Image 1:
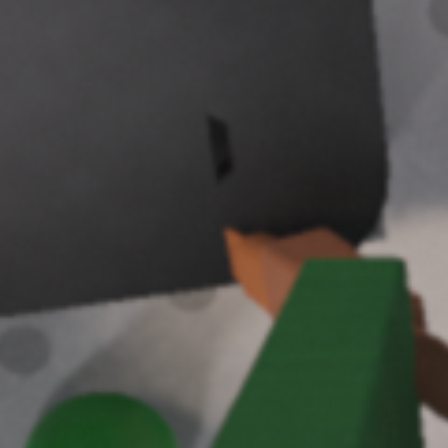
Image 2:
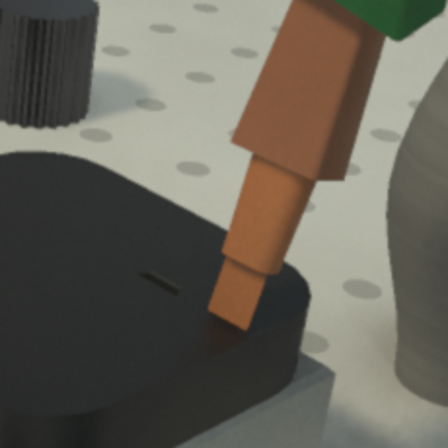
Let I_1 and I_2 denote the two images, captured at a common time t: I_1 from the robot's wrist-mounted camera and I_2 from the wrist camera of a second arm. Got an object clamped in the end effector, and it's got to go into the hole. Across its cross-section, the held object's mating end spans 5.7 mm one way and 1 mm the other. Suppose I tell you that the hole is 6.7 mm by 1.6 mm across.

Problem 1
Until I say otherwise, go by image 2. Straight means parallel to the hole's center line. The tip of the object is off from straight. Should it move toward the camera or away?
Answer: away
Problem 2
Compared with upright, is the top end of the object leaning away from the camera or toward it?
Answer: away
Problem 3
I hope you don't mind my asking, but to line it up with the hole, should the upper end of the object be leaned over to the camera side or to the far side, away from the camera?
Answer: Camera side
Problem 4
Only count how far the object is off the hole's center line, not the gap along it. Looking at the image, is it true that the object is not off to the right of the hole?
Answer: No
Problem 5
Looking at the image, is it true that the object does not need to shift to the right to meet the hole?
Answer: Yes
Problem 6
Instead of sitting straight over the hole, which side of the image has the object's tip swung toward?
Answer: Left
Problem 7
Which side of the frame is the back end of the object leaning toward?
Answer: Right
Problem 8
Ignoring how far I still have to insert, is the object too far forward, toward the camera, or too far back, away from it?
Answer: It's too far forward.
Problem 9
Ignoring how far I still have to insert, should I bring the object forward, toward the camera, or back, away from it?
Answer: I should bring it back.
